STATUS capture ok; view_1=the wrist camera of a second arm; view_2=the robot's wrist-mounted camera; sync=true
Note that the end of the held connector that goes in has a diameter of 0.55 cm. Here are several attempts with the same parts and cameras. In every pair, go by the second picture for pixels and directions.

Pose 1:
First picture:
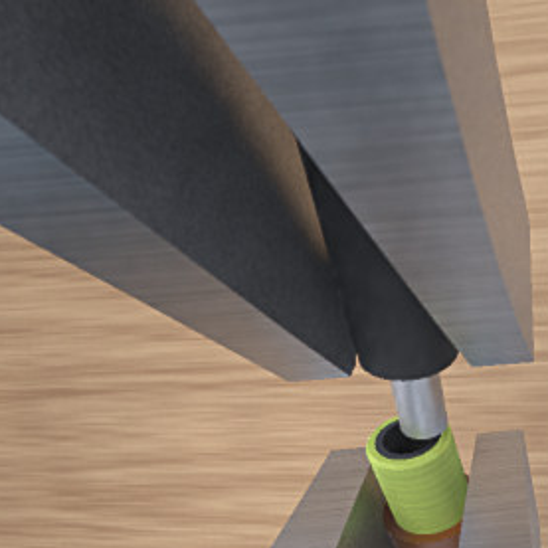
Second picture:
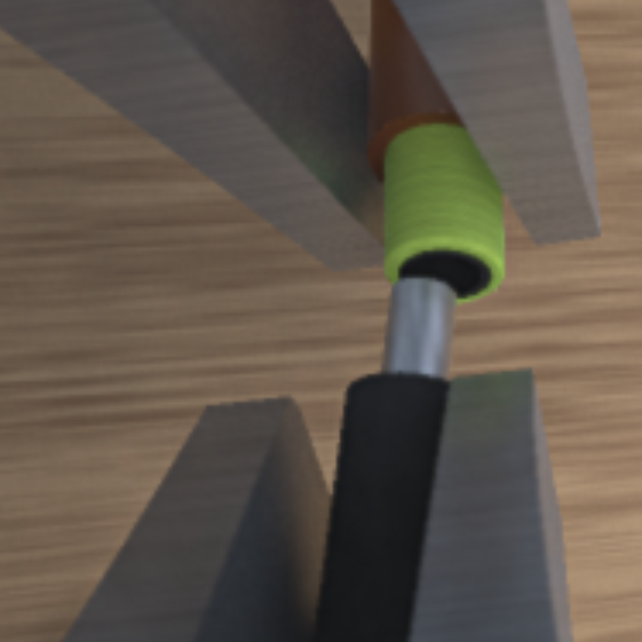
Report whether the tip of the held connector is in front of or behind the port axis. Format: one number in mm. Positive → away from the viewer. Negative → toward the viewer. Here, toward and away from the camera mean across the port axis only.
1

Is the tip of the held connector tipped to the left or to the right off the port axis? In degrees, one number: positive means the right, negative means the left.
5.3
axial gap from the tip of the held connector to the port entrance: 0 mm

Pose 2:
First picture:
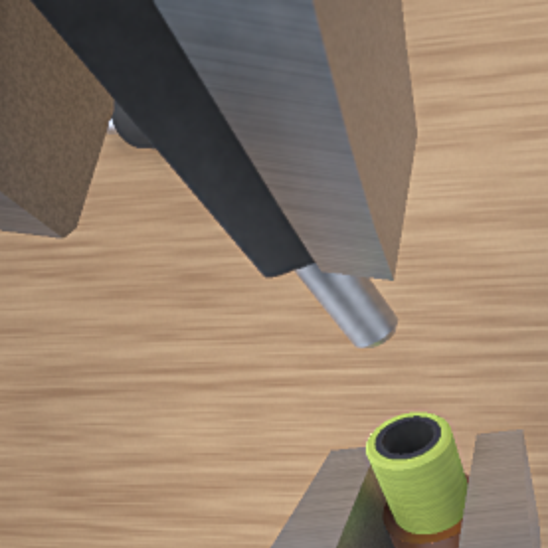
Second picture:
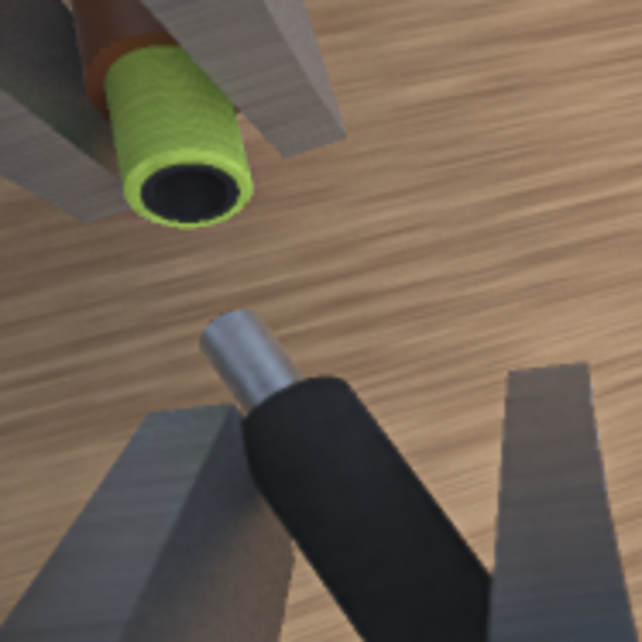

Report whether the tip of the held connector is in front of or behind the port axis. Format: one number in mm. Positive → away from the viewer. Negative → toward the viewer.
2

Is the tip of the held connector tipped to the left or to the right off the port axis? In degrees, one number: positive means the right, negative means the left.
-18.5
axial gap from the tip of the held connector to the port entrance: 13 mm

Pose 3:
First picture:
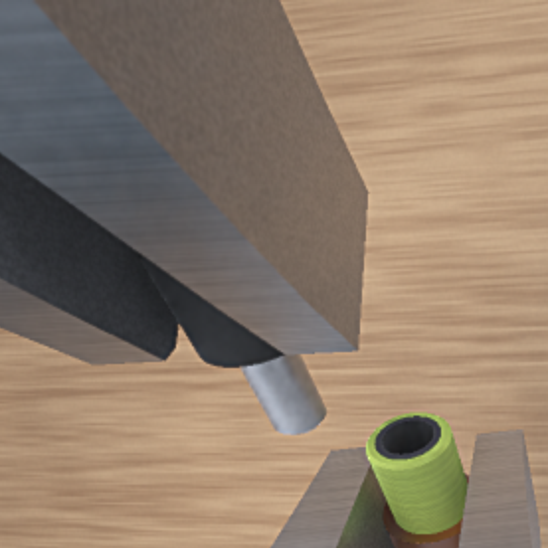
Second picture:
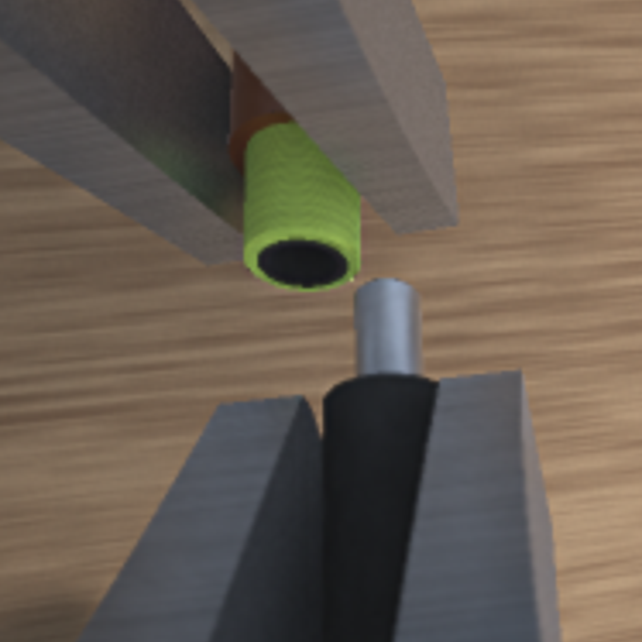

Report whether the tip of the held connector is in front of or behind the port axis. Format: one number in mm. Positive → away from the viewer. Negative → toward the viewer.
-7

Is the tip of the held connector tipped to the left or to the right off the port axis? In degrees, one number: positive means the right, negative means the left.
0.0
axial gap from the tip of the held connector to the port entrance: 7 mm

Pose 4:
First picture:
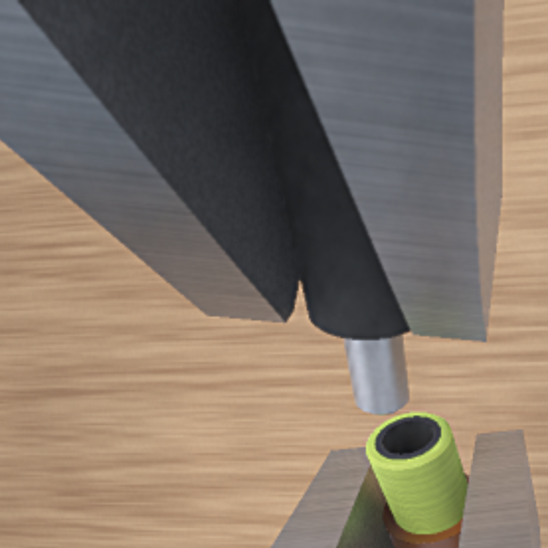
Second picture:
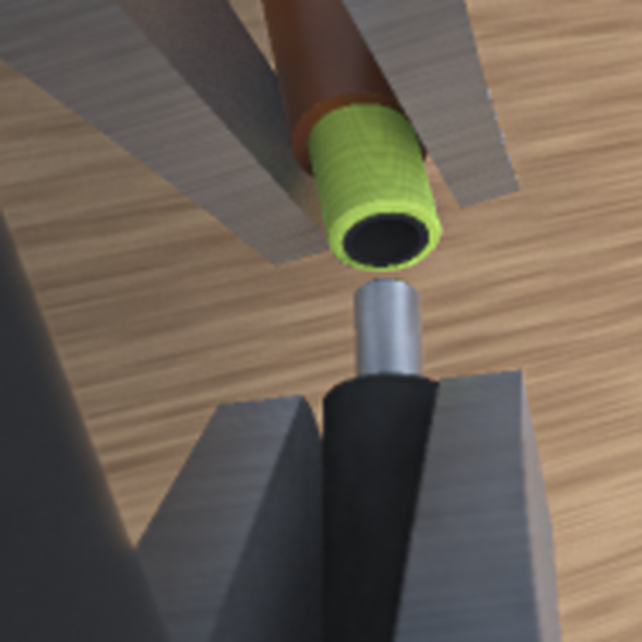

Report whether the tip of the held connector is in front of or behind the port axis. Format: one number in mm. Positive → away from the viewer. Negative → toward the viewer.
-4

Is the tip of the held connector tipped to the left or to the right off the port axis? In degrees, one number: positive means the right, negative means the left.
9.6
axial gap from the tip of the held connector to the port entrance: 8 mm

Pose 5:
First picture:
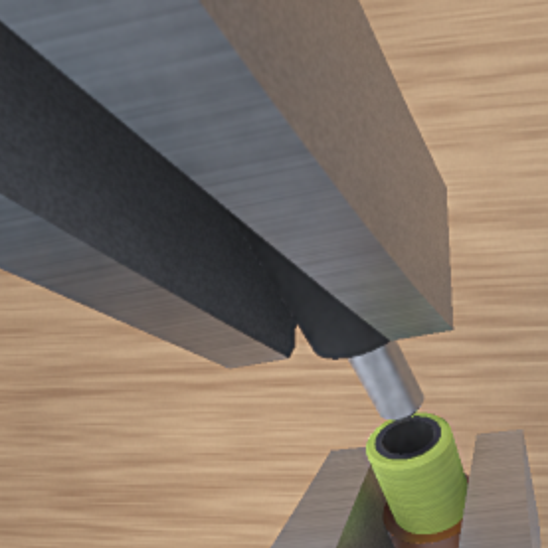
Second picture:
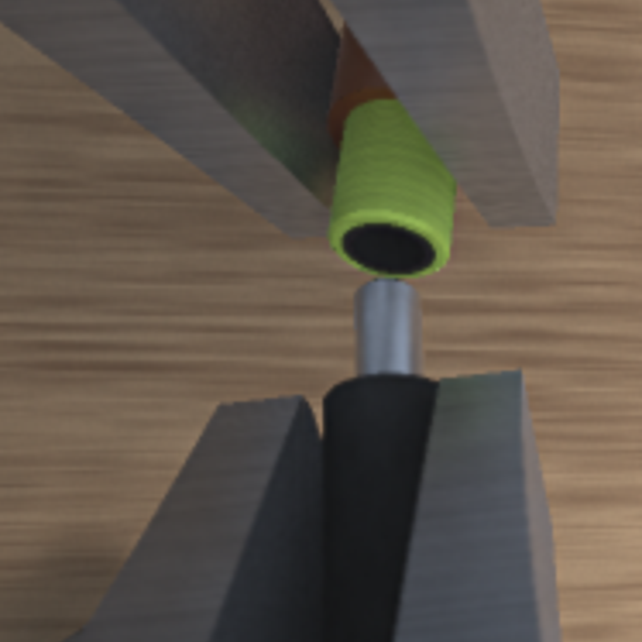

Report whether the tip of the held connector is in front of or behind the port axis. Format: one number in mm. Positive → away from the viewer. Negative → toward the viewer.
1

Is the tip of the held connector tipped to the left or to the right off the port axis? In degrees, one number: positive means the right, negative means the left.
-7.3
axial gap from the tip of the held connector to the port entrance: 3 mm

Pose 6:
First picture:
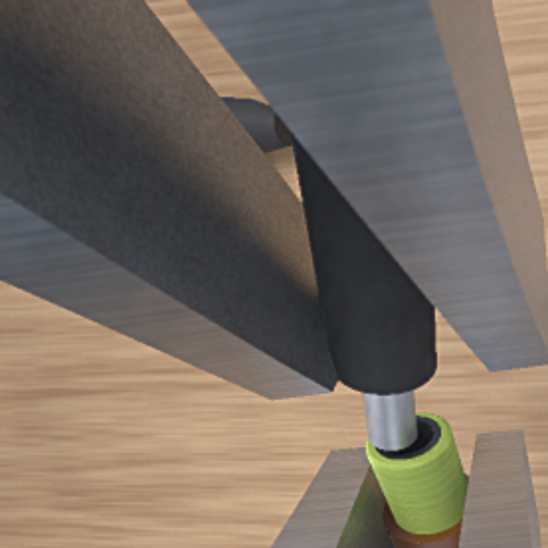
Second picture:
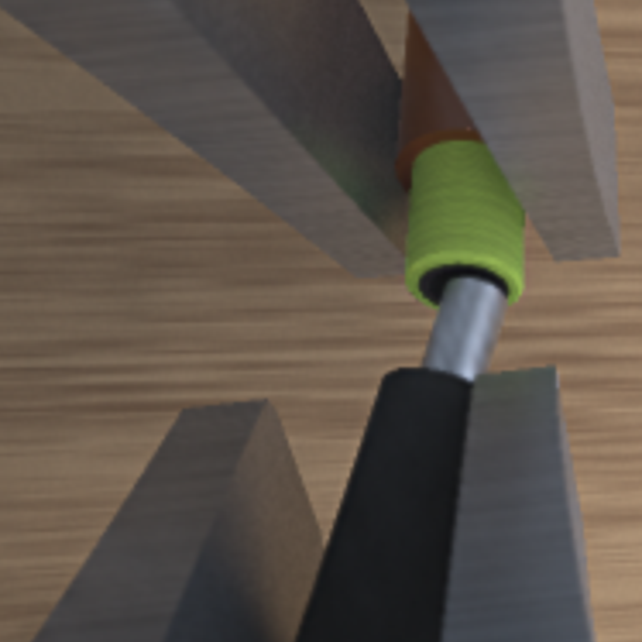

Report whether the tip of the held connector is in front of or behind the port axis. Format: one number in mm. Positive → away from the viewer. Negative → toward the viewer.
-1

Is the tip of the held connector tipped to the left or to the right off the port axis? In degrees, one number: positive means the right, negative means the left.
12.3
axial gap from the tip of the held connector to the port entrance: 1 mm
